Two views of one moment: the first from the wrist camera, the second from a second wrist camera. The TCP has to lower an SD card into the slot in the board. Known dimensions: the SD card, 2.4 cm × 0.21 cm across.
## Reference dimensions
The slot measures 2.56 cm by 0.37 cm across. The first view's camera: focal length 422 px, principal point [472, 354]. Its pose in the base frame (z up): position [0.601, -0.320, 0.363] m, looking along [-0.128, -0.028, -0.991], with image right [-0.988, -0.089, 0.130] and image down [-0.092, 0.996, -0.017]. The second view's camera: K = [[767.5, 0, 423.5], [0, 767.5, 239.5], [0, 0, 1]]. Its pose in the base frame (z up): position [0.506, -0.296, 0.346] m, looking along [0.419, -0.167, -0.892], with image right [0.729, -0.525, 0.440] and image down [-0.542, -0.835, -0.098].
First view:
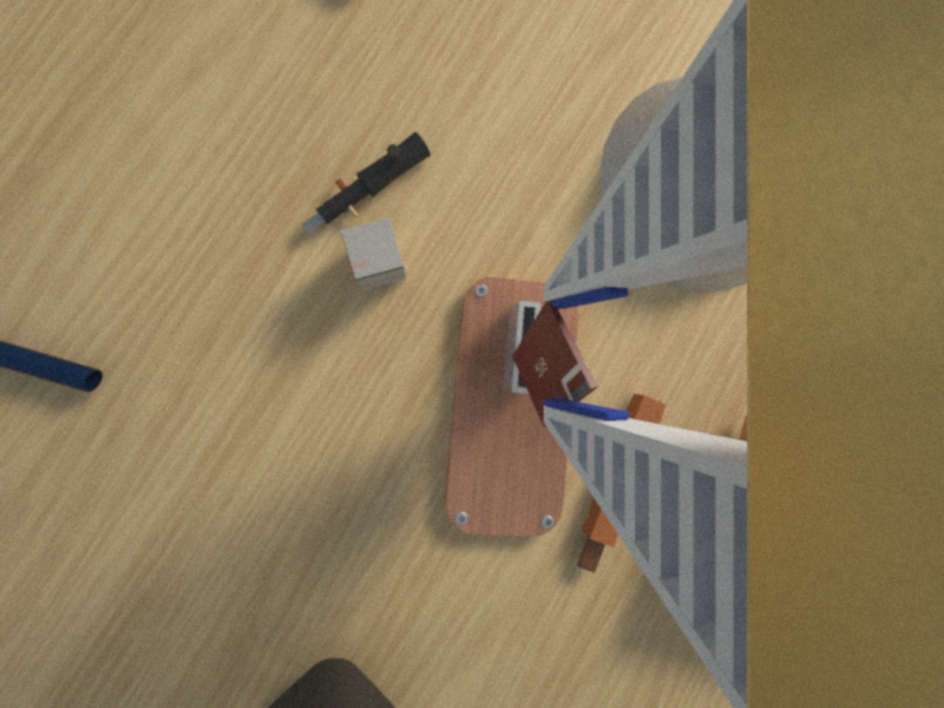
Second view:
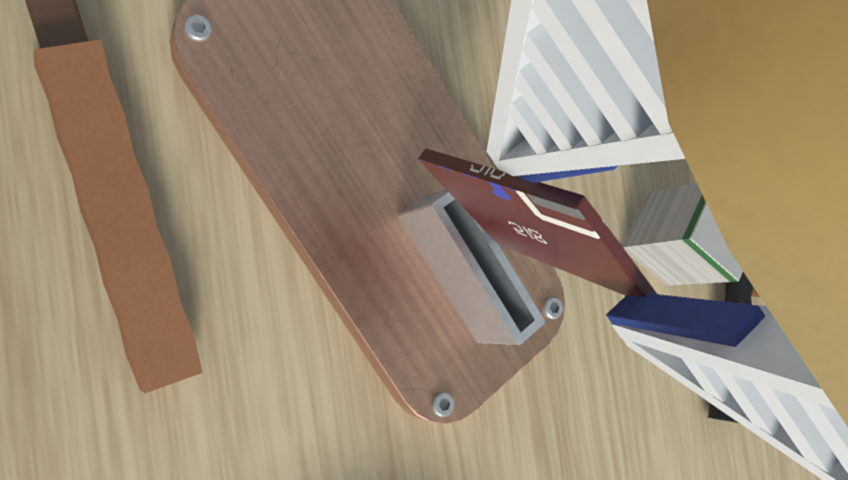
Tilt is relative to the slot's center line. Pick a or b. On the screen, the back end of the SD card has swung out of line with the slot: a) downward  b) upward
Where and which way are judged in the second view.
a
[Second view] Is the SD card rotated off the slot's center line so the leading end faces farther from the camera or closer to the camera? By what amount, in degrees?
closer, 9°
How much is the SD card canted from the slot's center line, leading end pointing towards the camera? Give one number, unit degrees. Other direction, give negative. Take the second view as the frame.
+9
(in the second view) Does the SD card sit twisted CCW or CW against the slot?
It sits twisted 22° CCW.
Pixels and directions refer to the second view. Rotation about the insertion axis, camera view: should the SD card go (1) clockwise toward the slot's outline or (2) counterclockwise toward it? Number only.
1
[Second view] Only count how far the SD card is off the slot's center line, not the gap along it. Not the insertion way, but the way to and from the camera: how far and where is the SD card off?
6 mm too close to the camera
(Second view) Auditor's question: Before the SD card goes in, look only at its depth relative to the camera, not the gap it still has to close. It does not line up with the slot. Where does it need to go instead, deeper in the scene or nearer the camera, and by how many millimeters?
Deeper in the scene, 6 mm
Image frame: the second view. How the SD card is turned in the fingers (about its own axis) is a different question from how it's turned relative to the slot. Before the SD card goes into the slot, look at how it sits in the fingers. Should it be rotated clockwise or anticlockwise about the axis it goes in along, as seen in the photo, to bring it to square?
It should be rotated clockwise.
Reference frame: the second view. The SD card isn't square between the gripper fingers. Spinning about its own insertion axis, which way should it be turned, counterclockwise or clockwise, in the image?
clockwise
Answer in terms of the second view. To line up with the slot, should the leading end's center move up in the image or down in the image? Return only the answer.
down
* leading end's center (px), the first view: [530, 390]
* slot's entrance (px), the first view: [526, 347]
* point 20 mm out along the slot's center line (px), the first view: [545, 344]
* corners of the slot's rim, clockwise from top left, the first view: [524, 306], [535, 307], [528, 388], [517, 387]
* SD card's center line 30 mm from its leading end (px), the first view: [568, 345]
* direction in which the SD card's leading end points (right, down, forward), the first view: [-0.18, 0.43, 0.89]
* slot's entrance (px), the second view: [490, 265]
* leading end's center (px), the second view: [462, 198]
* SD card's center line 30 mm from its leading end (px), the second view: [608, 250]
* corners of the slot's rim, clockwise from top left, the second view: [443, 207], [459, 195], [535, 320], [520, 332]
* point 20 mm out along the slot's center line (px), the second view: [560, 255]
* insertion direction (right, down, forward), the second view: [-0.44, 0.10, 0.89]
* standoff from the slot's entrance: 5 mm
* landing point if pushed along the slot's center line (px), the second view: [446, 203]
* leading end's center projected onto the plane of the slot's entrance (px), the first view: [525, 388]
